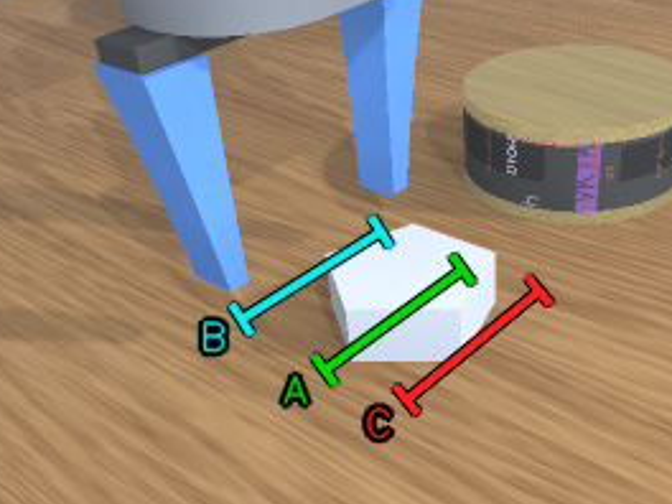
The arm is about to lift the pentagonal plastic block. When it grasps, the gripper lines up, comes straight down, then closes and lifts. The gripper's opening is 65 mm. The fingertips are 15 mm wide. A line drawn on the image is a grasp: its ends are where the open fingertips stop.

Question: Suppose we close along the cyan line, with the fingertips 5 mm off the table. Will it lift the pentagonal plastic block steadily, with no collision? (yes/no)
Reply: no
